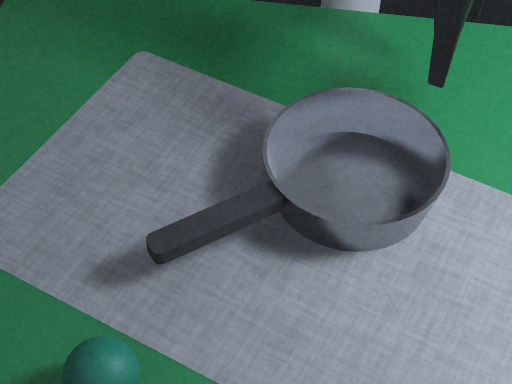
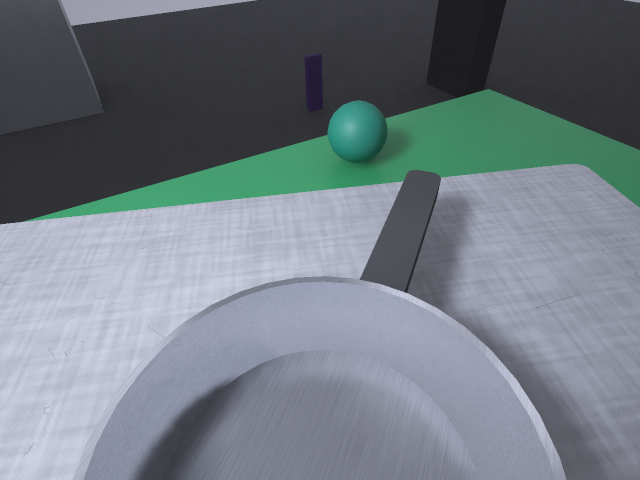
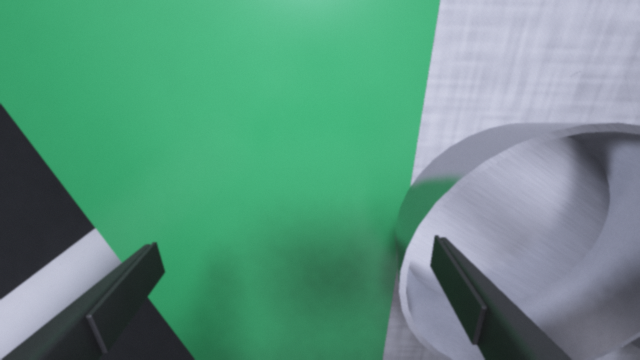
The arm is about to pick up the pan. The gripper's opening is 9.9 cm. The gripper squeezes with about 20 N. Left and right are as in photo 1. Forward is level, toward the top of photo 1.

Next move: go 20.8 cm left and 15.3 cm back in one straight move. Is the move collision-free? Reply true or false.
true
